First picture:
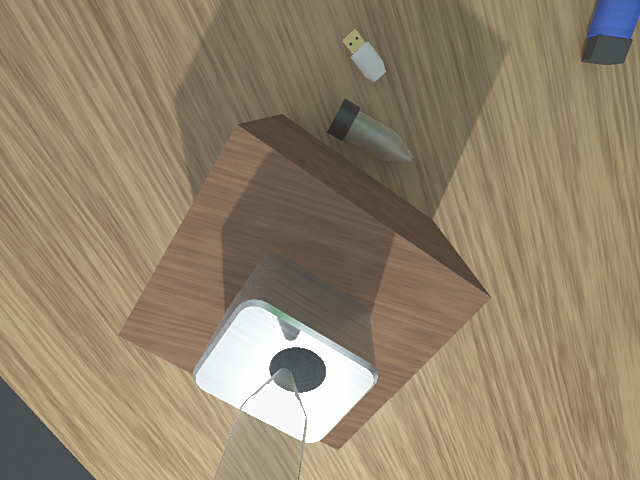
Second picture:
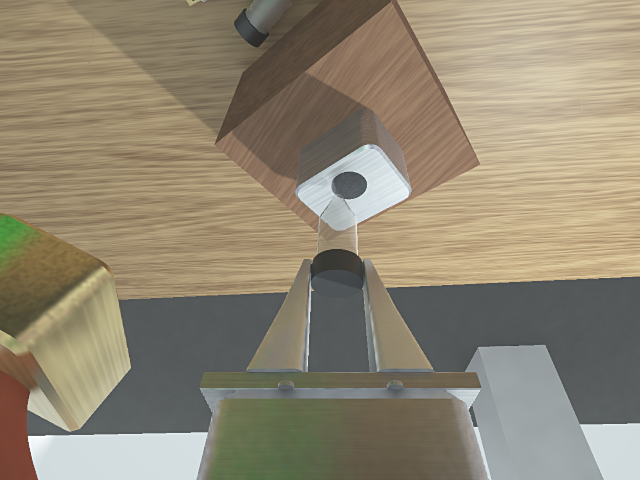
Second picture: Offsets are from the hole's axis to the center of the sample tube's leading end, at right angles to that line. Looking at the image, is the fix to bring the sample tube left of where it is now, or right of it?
The fix is to bring it right.
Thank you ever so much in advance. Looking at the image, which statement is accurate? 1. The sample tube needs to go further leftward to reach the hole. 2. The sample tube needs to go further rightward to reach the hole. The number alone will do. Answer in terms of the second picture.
2
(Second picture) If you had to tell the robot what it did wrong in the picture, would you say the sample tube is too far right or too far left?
I'd say it's too far left.
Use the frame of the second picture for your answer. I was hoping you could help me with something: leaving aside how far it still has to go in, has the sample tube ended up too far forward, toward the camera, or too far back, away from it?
back
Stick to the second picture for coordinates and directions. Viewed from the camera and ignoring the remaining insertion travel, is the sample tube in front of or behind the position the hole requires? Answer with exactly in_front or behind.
behind
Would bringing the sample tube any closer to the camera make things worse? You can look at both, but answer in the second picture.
No
